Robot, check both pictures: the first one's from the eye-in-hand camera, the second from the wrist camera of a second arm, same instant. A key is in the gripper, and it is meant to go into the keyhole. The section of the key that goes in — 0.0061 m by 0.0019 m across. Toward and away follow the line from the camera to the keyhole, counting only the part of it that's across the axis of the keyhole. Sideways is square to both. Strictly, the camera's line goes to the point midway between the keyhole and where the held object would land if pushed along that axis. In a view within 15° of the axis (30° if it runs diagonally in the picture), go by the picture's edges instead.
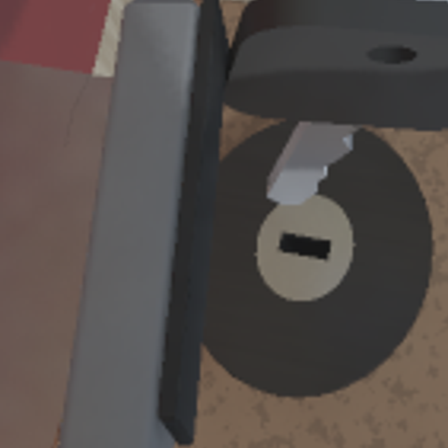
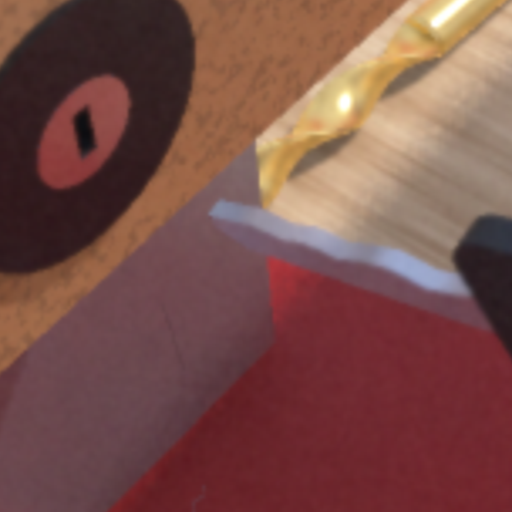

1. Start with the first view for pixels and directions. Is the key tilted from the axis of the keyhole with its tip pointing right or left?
left

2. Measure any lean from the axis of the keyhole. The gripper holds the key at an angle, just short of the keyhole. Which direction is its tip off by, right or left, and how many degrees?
Left, 14 degrees

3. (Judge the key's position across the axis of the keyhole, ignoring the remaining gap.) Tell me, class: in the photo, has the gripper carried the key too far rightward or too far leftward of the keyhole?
It has carried it too far rightward.

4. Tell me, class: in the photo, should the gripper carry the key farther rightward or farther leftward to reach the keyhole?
It should carry it farther leftward.

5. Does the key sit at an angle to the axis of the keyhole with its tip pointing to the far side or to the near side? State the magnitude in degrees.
15° to the far side

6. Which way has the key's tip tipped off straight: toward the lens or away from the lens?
Away from the lens, by 15°.

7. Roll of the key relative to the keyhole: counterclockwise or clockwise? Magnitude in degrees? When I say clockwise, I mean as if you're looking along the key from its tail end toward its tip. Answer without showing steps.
11° counterclockwise

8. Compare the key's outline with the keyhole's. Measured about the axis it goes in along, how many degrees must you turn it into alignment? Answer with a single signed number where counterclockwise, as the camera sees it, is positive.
-11 degrees
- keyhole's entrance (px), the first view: [304, 246]
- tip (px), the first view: [290, 196]
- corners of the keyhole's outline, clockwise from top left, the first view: [282, 231], [332, 241], [328, 260], [277, 251]
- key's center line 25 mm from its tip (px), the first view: [331, 131]
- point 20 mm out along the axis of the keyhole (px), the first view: [272, 190]
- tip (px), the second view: [218, 213]
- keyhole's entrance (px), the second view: [84, 132]
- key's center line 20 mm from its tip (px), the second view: [380, 267]
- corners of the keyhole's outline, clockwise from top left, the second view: [71, 116], [87, 103], [96, 147], [80, 161]
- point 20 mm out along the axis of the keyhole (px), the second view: [242, 233]
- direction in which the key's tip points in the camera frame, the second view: [-0.76, -0.20, 0.62]
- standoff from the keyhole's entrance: 18 mm
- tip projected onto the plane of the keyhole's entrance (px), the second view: [78, 124]
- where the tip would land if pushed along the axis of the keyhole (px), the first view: [317, 244]

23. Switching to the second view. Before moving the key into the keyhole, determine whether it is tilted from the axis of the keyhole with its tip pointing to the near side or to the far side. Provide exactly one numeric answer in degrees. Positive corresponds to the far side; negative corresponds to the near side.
18

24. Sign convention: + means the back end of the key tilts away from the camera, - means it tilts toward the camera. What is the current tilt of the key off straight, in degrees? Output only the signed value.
-18
